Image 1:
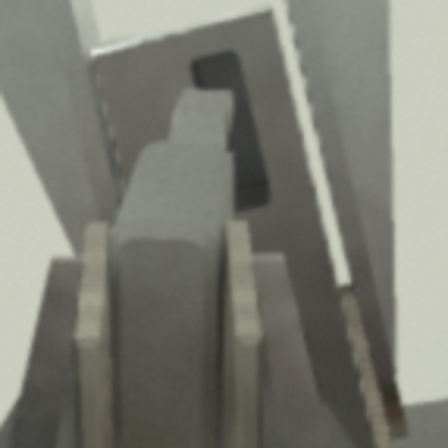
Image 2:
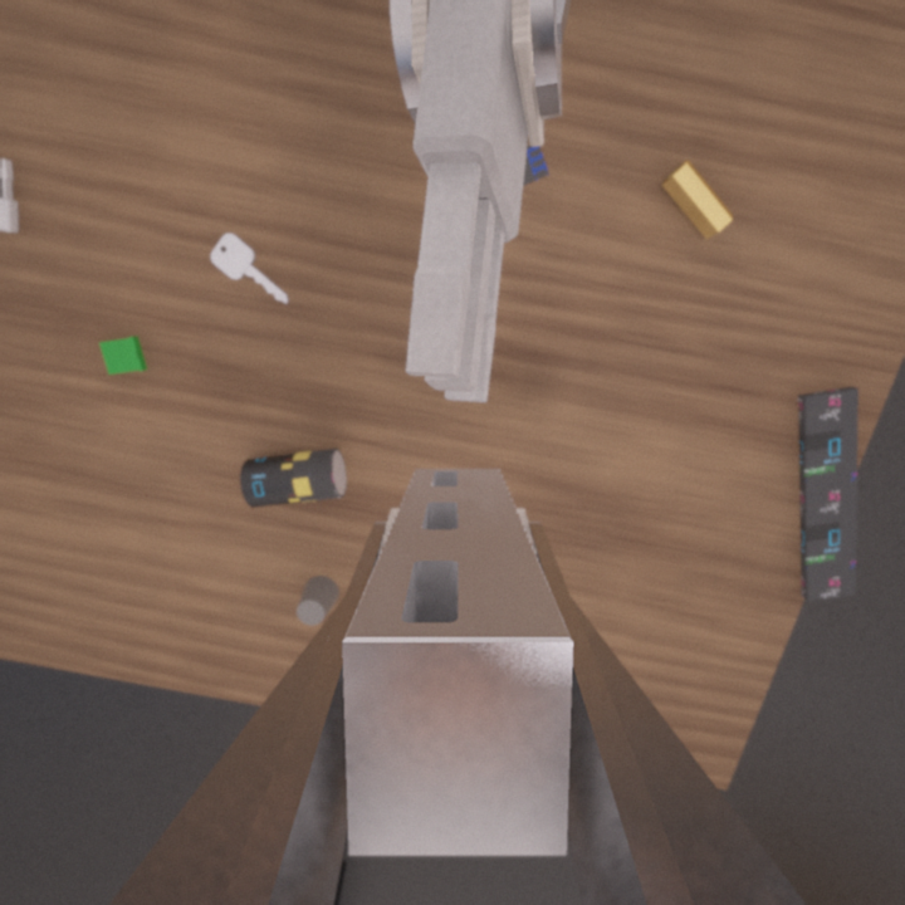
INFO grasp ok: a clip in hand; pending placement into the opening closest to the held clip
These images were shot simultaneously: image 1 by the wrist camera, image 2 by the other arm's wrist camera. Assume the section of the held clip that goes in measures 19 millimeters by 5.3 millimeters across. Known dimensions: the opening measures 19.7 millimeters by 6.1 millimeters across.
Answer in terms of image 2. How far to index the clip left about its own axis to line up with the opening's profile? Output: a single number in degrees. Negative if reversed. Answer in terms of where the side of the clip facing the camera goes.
-15
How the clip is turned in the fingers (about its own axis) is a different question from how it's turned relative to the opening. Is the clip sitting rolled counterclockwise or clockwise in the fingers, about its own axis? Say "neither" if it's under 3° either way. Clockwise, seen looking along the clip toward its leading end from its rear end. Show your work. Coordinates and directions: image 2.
Across its leading end, its midline runs from (429, 387) to (472, 390)
Square in the fingers, that would run from (428, 387) to (472, 390)
So it's rolled about 1° clockwise
Answer: neither
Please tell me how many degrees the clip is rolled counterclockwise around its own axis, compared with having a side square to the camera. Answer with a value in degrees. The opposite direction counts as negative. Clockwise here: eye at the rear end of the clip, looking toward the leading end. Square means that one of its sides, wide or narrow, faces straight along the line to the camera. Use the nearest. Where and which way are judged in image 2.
-16
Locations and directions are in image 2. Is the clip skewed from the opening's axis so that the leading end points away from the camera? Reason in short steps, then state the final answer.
If it were straight, the clip would be seen about 88° from end-on
It's seen about 100° from end-on
Its rear end leans 100 - 88 = 12° away from the camera, so its leading end points towards the camera
Answer: No
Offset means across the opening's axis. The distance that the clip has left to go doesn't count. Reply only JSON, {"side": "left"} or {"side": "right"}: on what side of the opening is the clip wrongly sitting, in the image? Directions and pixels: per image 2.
{"side": "right"}
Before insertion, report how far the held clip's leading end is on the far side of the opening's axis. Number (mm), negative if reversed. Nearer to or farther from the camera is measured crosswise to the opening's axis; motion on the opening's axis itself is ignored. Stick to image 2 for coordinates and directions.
-0.1
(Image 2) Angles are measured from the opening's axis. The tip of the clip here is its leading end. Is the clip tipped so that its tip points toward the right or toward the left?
Its tip points toward the left.
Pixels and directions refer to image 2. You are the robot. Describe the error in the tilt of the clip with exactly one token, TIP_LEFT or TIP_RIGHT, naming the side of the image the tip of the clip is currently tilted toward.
TIP_LEFT
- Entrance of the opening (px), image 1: (231, 132)
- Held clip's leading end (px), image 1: (208, 166)
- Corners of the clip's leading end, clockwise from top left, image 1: (182, 88), (234, 90), (232, 242), (182, 239)
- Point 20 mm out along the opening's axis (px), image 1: (229, 156)
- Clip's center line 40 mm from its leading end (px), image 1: (163, 355)
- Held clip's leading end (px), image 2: (450, 388)
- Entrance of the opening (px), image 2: (433, 587)
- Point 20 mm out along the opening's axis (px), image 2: (432, 425)
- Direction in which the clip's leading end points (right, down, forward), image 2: [-0.11, 0.99, -0.06]
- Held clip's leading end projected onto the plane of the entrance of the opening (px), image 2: (451, 587)
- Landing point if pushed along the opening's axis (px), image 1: (213, 135)
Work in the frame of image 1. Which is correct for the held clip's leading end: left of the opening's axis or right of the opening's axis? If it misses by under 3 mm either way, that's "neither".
neither
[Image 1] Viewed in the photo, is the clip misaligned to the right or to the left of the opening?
Left
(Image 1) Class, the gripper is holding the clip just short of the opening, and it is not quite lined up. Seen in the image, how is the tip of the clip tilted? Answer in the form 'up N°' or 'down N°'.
up 13°
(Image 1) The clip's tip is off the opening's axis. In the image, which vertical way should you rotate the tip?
Down
